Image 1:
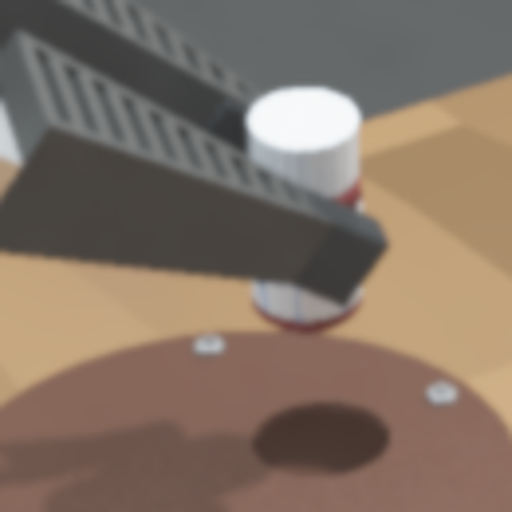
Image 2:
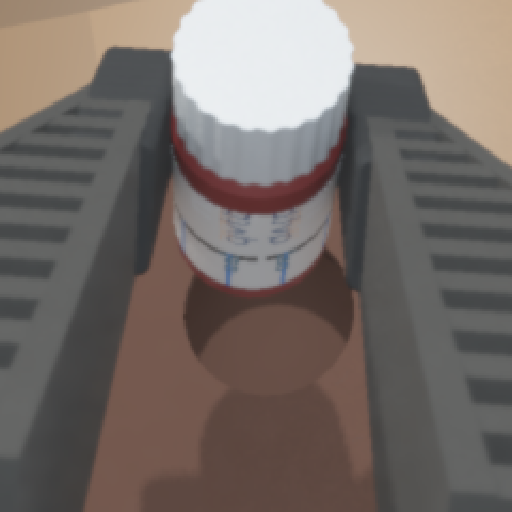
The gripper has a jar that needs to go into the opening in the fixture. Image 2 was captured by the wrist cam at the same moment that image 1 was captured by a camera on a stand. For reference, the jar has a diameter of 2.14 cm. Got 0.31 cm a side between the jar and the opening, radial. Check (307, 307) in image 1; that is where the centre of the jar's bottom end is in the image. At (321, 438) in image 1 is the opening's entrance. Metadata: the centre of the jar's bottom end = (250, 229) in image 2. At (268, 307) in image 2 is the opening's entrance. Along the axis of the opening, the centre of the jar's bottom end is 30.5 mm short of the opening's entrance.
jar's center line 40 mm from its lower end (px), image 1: (304, 135)
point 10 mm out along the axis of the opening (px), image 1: (319, 396)
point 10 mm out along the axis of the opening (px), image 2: (264, 281)
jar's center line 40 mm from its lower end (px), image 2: (261, 70)
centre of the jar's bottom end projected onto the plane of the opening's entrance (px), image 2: (266, 315)
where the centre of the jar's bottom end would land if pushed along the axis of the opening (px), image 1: (314, 439)
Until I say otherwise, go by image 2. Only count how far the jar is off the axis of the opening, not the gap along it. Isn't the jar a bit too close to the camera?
Yes
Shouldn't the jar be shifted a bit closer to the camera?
No
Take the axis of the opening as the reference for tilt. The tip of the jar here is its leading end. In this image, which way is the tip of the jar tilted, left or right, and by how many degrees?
Left, 7 degrees
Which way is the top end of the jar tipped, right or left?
It's tipped right.
